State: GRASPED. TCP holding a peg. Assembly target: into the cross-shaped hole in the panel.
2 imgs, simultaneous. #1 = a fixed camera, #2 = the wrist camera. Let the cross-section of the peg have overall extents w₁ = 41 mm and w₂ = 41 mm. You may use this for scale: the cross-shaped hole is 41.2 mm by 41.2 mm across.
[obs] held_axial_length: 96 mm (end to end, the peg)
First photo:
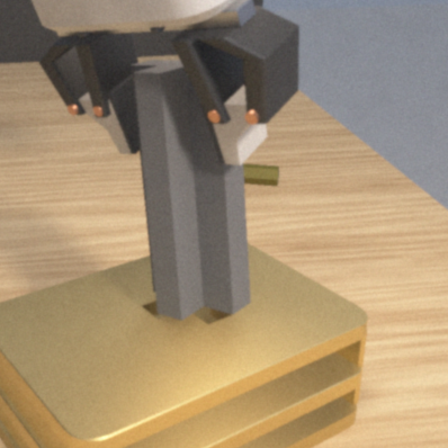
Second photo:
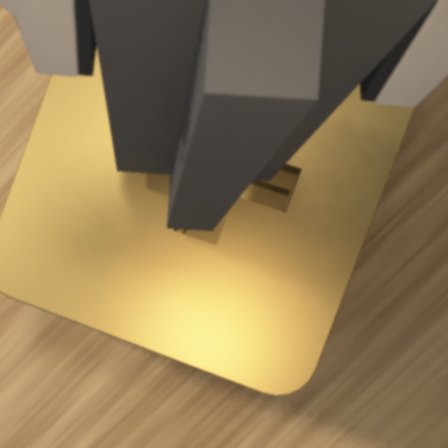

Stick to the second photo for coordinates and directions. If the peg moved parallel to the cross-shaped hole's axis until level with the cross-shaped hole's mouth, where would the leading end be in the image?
[195, 158]
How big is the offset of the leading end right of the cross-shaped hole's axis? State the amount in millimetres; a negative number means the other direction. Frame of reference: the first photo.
4.4
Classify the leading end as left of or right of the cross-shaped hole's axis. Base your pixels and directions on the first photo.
right
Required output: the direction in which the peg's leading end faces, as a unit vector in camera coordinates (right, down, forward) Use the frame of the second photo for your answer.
[0.02, -0.01, 1.00]
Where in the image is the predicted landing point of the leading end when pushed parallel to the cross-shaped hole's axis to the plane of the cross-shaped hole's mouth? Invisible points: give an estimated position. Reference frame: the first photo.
[200, 305]
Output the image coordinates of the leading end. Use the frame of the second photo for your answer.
[194, 153]
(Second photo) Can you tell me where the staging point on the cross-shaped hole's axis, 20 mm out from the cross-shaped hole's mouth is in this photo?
[222, 143]
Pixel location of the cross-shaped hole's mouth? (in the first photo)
[190, 297]
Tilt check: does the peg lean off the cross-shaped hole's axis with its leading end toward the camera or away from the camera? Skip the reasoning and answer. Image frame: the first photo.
toward
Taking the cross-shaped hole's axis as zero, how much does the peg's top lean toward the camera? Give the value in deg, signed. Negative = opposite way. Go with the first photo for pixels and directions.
-5
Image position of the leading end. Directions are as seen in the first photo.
[200, 297]
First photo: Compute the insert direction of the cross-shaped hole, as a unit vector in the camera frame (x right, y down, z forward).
[0.02, 0.92, 0.40]
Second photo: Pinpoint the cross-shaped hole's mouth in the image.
[221, 166]
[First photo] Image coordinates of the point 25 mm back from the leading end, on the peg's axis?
[196, 240]
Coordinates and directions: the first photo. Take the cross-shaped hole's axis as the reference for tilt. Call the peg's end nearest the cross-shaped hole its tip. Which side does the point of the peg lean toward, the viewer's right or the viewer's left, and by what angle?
The viewer's right, 5°
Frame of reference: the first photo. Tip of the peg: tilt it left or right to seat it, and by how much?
Left by 5°
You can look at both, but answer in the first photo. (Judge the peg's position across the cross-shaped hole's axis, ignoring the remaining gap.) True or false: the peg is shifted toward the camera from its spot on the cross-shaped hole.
True
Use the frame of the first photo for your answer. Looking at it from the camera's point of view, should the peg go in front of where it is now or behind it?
behind
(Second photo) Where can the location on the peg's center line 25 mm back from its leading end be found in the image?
[204, 122]
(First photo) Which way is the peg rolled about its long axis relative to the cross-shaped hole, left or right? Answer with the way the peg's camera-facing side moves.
right
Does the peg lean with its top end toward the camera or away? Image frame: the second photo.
toward
